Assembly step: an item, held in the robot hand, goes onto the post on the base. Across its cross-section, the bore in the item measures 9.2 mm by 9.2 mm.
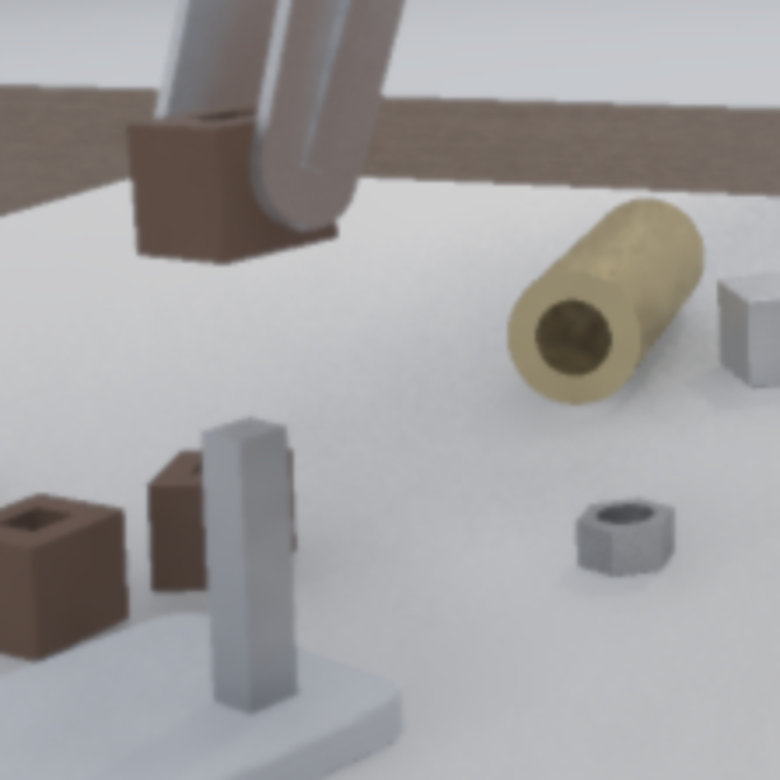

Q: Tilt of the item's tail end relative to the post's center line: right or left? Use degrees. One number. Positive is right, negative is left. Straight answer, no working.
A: -2
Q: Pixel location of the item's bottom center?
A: (238, 247)
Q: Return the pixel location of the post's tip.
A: (244, 428)
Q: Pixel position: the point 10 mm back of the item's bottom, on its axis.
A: (233, 179)
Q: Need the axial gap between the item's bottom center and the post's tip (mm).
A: 27
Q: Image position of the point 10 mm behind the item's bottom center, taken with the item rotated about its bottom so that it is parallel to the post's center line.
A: (235, 179)
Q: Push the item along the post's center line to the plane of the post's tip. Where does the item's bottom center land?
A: (246, 433)
